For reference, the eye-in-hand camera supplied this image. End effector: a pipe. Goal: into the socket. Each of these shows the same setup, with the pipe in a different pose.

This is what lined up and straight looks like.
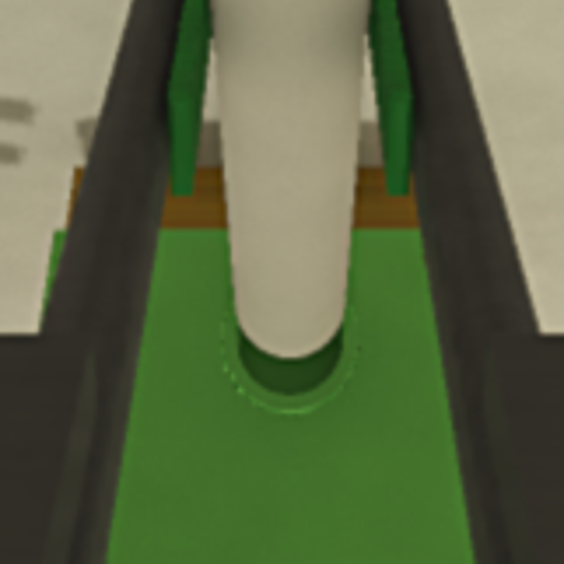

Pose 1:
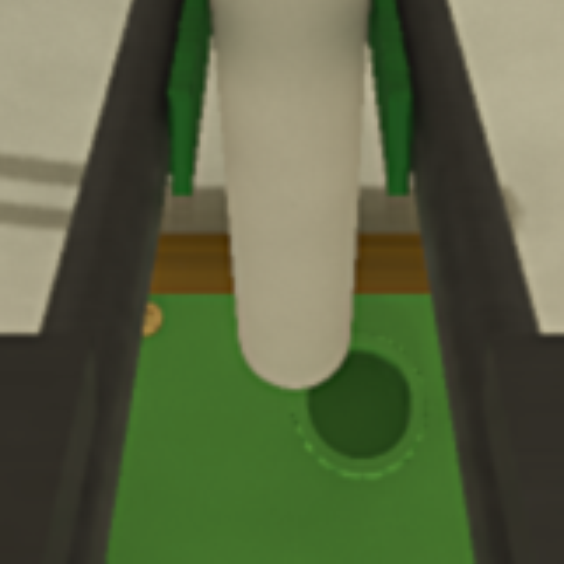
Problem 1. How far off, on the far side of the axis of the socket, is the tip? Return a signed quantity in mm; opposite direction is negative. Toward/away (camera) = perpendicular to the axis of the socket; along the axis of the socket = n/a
-1.7
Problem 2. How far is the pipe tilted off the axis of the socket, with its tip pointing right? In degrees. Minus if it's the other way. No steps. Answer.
0.7
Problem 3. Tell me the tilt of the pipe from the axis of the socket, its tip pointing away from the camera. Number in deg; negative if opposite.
0.5
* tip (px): [294, 327]
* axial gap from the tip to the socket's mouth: 31.7 mm
